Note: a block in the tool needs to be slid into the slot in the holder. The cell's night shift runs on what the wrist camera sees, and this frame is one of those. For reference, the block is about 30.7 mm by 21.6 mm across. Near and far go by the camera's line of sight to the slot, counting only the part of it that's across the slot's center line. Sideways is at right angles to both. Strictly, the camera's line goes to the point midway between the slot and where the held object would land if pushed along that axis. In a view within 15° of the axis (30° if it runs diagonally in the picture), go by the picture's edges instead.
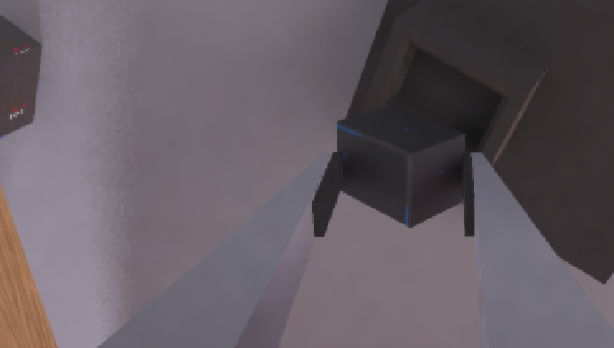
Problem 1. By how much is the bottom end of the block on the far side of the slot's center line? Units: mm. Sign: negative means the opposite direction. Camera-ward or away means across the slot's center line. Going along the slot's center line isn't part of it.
4.2
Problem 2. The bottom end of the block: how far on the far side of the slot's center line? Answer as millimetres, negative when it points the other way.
4.2
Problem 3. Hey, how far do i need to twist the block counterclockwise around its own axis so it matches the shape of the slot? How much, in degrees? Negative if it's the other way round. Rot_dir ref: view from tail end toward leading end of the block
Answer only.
-24
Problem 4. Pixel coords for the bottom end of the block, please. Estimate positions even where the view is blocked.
(427,151)
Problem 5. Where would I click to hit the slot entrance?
(439,102)
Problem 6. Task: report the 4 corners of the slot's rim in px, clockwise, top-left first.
(407,45), (501,99), (471,158), (383,106)
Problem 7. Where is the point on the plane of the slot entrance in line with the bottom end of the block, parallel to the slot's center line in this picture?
(449,126)
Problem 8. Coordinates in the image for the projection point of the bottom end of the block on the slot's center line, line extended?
(416,126)
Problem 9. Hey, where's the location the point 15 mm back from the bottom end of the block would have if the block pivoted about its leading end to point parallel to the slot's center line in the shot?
(405,176)
